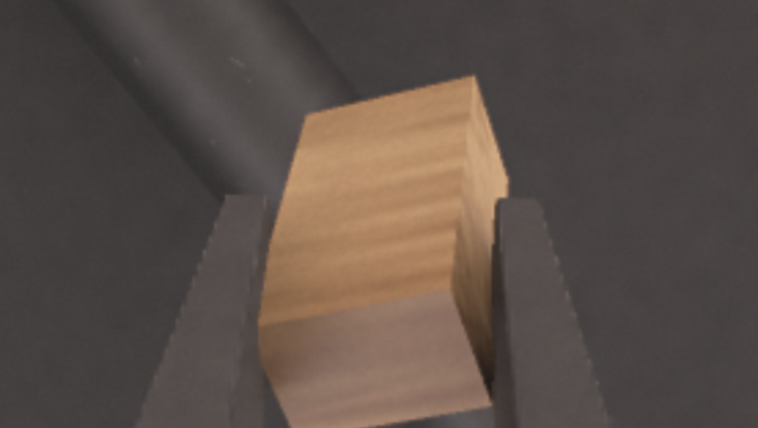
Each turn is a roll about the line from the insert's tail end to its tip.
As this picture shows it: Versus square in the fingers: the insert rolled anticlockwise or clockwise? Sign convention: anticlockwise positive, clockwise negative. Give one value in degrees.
18
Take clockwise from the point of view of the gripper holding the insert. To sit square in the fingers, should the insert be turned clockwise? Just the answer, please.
Yes
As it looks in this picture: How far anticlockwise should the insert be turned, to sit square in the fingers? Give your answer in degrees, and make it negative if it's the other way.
-18
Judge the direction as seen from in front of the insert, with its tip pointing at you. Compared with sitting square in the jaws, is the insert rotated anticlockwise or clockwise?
Clockwise
